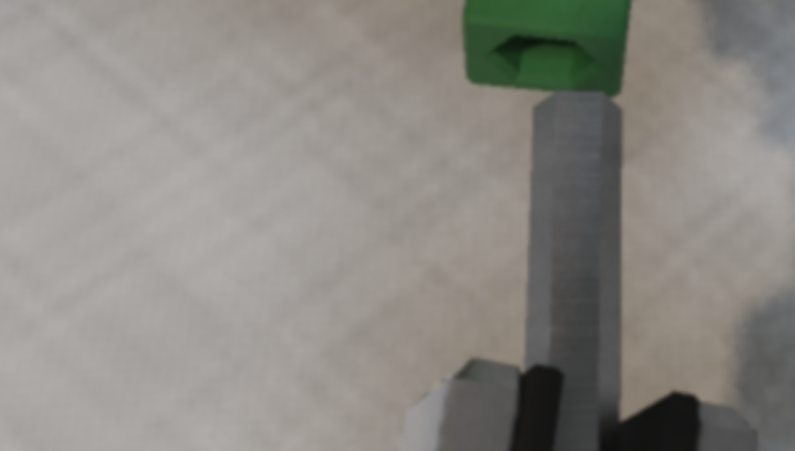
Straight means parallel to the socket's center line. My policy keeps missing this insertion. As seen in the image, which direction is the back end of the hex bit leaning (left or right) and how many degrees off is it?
Right, 5 degrees

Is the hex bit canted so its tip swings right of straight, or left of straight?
Left

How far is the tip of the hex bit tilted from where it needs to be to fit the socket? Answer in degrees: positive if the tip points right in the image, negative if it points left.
-5°

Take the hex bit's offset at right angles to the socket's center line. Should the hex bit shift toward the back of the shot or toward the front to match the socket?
Toward the front

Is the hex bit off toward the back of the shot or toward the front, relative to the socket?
Toward the back

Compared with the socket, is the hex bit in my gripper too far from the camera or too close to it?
It's too far from the camera.

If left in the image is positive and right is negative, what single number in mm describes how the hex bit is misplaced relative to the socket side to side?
-3 mm
